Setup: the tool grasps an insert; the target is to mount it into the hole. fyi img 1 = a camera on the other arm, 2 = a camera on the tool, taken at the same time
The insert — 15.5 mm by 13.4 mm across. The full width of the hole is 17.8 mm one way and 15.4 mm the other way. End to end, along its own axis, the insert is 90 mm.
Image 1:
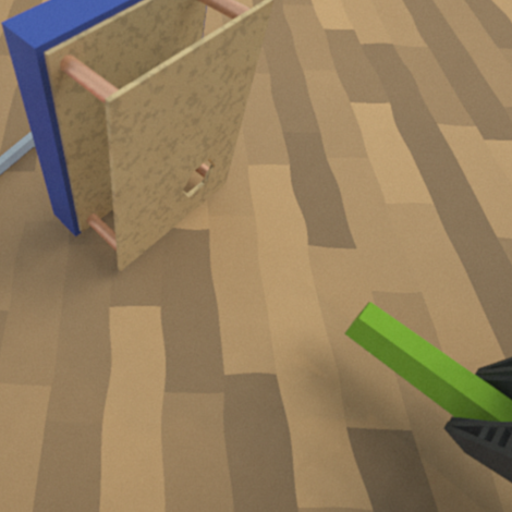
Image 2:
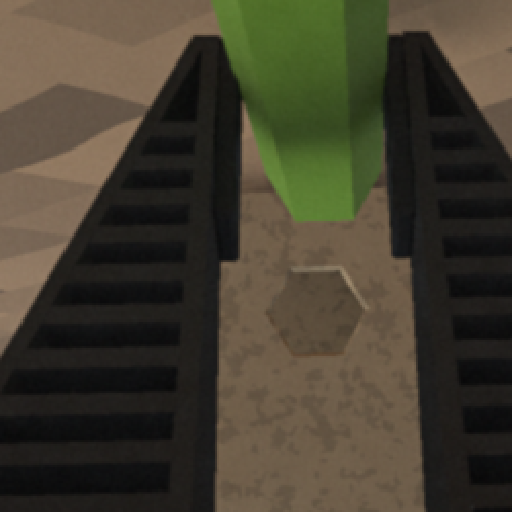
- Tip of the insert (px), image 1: [357, 318]
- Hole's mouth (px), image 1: [199, 178]
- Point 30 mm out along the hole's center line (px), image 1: [260, 225]
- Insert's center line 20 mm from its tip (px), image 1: [416, 361]
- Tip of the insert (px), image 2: [323, 171]
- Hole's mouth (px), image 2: [317, 311]
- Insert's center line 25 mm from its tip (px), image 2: [316, 121]
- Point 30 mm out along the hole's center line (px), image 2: [316, 280]
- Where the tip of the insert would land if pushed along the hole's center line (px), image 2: [322, 276]
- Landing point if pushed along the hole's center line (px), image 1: [195, 189]

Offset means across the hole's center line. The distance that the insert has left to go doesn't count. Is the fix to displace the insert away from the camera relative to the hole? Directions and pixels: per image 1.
No

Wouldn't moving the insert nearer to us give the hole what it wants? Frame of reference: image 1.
Yes

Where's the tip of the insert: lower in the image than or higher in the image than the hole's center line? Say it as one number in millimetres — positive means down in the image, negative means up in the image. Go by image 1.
4.5

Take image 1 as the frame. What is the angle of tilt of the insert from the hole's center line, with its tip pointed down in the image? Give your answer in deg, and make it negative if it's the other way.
3

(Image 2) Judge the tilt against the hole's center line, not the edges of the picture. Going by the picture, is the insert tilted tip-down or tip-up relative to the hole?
tip-up
